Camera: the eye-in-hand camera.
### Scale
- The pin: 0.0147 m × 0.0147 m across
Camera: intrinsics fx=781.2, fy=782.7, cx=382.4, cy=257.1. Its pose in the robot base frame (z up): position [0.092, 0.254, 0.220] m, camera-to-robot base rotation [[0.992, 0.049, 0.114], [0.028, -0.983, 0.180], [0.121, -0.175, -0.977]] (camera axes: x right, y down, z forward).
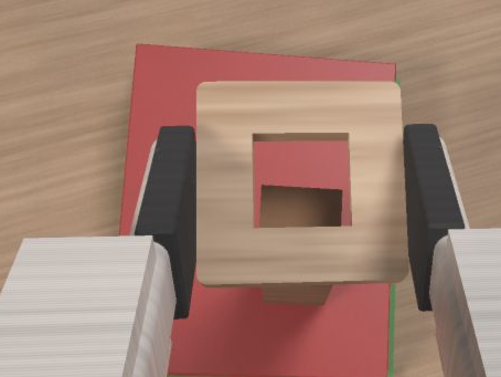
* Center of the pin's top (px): (300, 226)
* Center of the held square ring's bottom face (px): (302, 186)
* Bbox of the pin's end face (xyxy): [256, 184, 342, 269]
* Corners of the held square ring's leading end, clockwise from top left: (199, 91), (397, 90), (406, 283), (200, 288)
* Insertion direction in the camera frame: [-0.12, 0.18, 0.98]
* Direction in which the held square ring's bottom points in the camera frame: [-0.09, 0.18, 0.98]
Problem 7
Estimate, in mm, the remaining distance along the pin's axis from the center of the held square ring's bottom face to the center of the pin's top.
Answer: Hard to tell when looking along the axis: probably 5 to 20 mm. A side view would settle it.
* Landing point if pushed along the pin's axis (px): (300, 201)
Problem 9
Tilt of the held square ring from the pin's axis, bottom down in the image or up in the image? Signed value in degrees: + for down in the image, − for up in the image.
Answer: 0
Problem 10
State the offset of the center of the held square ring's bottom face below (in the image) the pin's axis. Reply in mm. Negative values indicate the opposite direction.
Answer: -4.7
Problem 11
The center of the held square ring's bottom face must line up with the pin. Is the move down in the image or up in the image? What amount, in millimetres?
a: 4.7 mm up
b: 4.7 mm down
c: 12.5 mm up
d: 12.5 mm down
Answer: b
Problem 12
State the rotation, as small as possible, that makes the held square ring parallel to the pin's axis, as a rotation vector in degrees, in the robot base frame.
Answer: [0, 2, 0]
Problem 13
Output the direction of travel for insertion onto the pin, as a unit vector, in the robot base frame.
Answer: [0.00, 0.00, -1.00]
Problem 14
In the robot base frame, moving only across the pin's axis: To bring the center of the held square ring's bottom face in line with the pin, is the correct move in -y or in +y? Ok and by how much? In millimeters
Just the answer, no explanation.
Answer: 4.7 mm -y
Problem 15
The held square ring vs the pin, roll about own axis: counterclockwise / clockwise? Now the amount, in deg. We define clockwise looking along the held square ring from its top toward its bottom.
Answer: 4° counterclockwise
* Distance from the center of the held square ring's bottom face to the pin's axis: 4.7 mm
